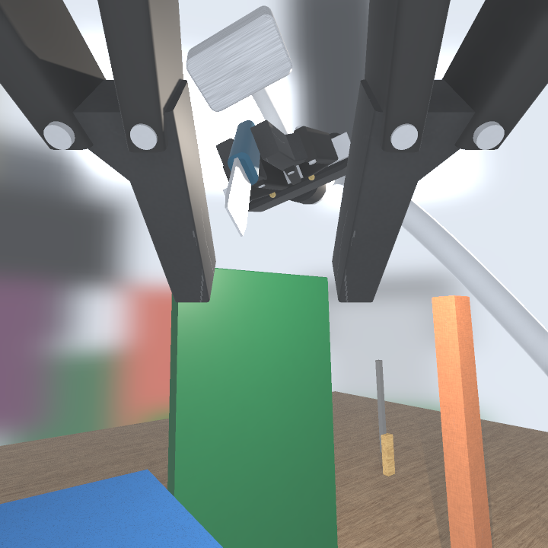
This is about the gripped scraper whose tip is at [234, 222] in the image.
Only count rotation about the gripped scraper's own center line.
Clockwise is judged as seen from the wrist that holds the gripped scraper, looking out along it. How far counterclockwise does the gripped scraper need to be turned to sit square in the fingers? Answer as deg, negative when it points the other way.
-3.0

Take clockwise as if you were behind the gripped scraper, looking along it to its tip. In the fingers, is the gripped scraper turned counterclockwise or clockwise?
Counterclockwise

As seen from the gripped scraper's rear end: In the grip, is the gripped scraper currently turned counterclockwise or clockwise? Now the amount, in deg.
3.0° counterclockwise
